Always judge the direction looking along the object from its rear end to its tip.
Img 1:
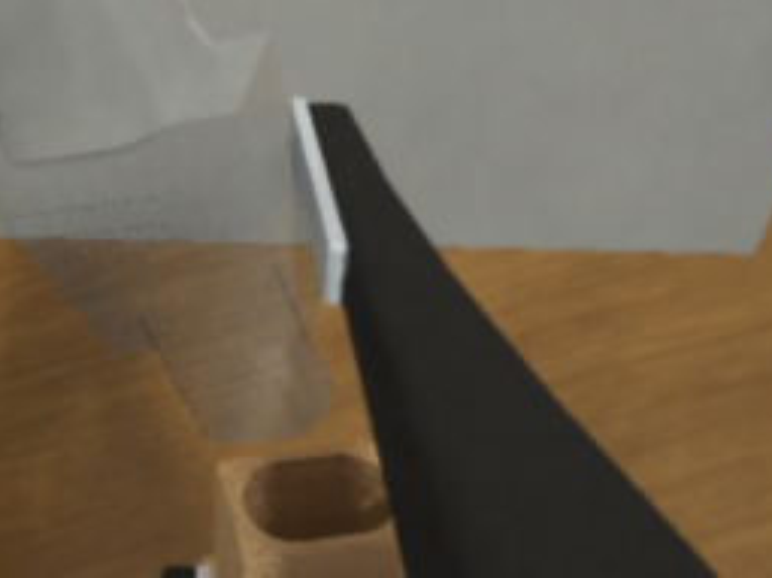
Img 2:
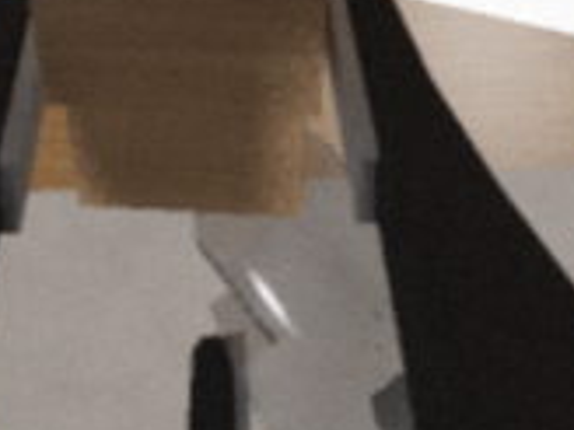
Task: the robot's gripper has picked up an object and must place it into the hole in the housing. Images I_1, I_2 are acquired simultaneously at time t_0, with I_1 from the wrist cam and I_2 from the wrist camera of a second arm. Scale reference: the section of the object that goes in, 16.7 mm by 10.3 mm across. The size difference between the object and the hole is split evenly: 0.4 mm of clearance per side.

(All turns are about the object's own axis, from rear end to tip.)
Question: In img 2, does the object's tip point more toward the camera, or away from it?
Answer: toward
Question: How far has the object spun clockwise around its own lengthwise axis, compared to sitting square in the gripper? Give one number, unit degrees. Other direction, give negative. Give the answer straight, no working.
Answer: 22
